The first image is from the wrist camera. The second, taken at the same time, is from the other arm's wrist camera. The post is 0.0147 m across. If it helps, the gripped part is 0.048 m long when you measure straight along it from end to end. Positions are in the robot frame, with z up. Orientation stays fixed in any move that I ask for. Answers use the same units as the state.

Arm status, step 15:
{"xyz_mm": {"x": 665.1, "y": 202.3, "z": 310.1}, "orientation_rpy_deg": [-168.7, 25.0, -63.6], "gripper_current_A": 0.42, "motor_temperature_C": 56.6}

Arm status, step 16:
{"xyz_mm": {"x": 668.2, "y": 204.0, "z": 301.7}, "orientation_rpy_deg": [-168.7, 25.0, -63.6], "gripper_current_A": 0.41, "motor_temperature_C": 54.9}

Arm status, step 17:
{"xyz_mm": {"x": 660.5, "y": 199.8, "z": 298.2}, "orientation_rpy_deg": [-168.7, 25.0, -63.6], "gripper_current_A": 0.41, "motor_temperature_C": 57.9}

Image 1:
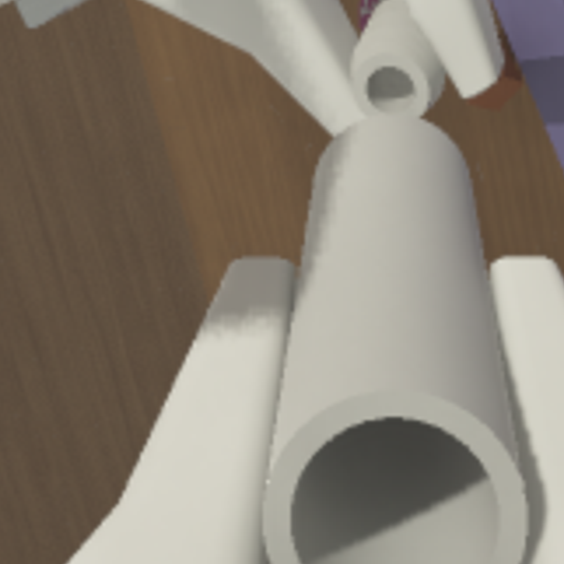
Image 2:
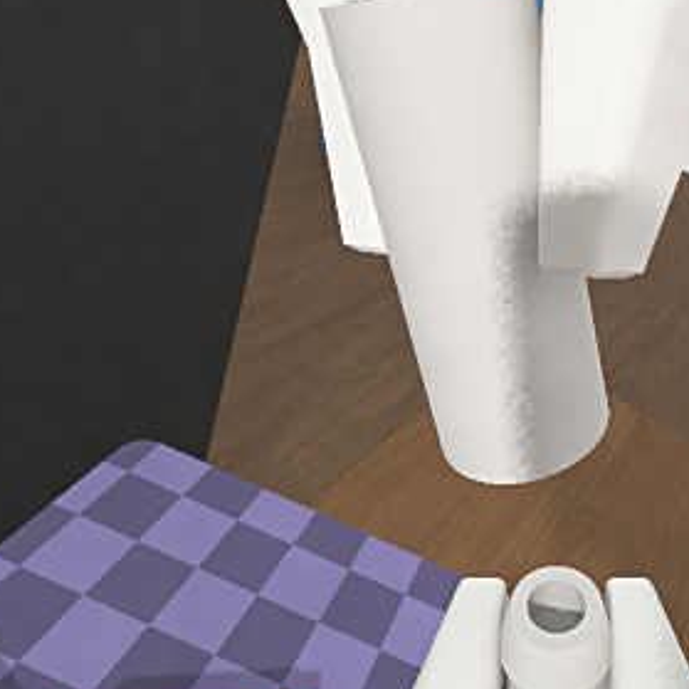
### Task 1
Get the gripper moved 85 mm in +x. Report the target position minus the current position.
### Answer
{"x": 85.0, "y": 0.0, "z": 0.0}
